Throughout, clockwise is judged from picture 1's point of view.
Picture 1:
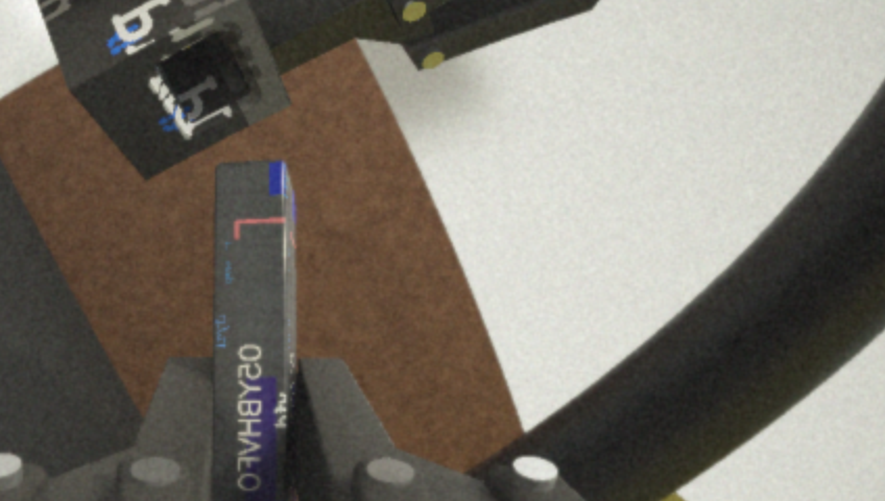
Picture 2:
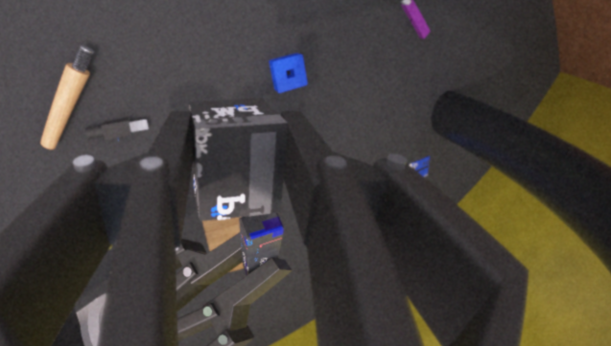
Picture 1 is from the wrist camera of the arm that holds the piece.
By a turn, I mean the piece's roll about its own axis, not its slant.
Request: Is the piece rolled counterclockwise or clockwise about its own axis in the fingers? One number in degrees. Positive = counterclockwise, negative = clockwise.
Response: +11.2
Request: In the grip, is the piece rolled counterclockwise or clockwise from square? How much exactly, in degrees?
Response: counterclockwise, 11.2°
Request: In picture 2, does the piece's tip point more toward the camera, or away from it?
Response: toward
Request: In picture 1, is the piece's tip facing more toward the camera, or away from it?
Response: away
